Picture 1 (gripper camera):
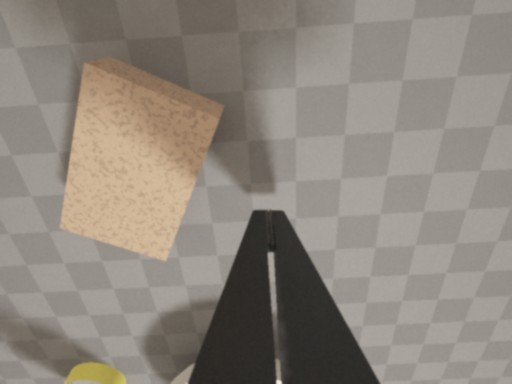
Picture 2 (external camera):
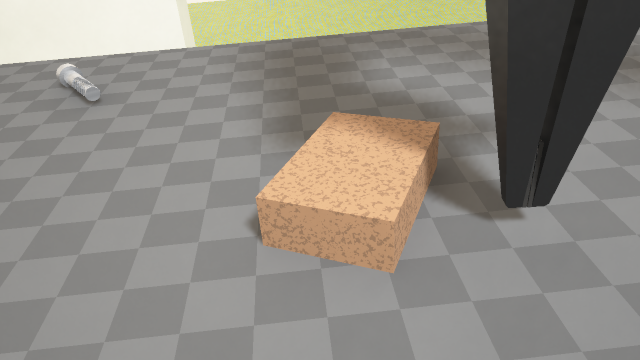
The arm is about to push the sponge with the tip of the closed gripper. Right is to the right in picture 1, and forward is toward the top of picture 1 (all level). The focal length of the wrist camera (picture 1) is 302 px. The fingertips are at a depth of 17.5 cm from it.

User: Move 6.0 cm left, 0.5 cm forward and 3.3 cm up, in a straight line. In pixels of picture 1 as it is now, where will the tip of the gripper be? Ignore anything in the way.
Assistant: [144, 242]

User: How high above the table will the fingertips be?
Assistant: 4.5 cm

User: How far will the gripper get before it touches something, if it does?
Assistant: All the way
